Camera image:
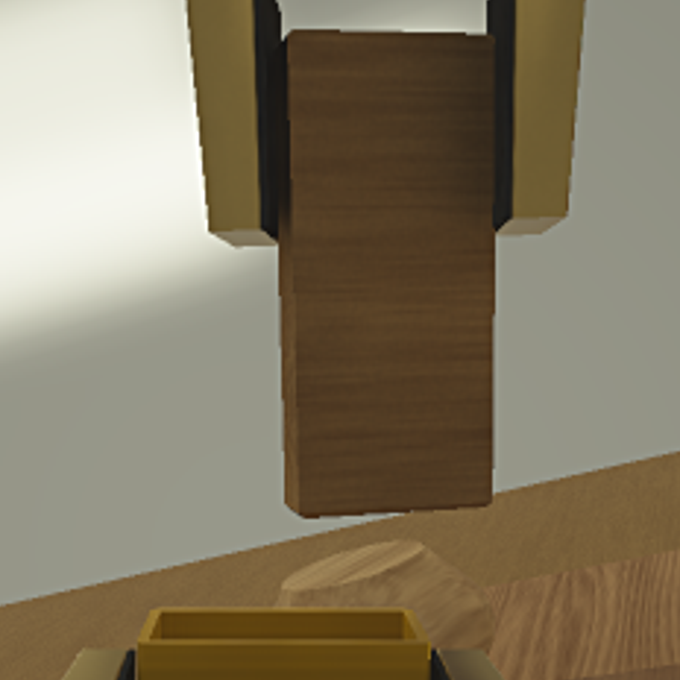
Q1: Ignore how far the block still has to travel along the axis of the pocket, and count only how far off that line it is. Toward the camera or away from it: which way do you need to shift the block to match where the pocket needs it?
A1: Toward

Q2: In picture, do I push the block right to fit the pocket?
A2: No

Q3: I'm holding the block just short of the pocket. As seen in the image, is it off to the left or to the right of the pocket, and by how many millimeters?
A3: To the right, 13.8 mm

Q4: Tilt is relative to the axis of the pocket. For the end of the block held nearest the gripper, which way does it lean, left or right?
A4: left
